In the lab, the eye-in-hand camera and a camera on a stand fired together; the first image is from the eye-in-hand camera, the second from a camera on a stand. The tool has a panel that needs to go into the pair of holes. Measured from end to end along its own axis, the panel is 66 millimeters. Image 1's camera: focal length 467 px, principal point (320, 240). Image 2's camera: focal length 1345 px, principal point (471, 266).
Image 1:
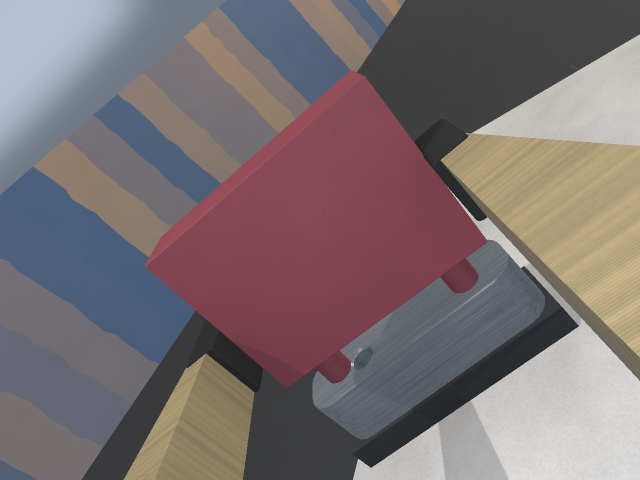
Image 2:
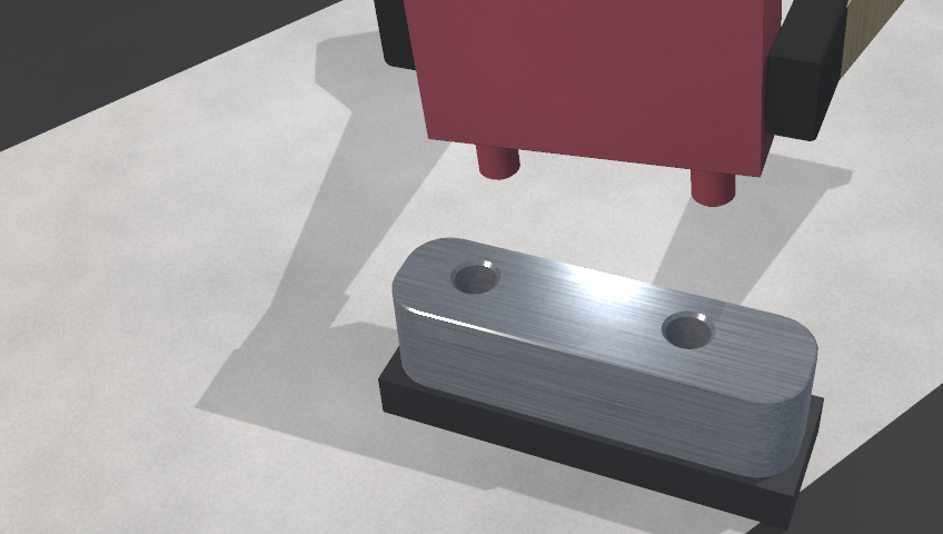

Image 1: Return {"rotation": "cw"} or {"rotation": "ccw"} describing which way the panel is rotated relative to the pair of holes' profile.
{"rotation": "ccw"}
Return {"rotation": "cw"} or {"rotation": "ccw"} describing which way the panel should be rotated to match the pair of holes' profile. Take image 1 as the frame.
{"rotation": "cw"}
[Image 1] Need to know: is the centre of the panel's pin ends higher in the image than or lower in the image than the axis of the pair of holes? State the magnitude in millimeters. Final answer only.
lower, 4.2 mm
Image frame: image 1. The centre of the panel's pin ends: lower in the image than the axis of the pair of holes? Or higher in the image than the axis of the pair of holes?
lower
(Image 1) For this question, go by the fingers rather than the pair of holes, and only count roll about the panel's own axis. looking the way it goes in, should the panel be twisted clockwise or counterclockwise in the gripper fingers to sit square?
clockwise
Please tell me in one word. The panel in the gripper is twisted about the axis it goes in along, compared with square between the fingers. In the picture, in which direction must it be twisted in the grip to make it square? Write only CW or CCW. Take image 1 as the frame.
CW
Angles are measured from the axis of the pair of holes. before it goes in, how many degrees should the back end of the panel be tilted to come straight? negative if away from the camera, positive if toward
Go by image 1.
-2°
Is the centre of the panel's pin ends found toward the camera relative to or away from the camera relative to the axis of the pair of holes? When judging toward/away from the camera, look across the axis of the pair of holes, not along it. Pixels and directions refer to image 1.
toward
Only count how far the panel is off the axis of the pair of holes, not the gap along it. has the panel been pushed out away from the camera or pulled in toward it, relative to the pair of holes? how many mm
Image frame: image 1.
pulled in toward the camera, 21.4 mm
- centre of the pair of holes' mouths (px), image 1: (410, 320)
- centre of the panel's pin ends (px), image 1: (401, 328)
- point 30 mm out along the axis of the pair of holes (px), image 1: (353, 267)
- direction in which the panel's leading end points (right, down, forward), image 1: [0.64, 0.68, 0.36]
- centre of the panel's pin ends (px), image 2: (603, 181)
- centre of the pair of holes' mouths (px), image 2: (578, 302)
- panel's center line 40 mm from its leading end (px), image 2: (590, 14)
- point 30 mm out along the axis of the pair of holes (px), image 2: (578, 189)
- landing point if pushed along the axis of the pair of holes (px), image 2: (603, 234)
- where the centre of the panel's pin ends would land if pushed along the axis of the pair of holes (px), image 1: (431, 356)
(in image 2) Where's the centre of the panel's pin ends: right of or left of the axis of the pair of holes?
right
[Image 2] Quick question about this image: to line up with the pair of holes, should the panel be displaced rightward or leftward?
It should be displaced leftward.
